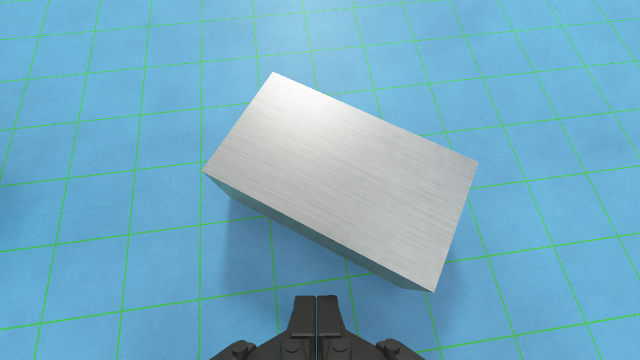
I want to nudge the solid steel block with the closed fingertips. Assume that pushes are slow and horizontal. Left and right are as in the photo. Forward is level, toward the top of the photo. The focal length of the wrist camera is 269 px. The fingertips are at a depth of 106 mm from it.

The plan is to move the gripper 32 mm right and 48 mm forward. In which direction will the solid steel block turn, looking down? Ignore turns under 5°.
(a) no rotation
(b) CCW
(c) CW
b
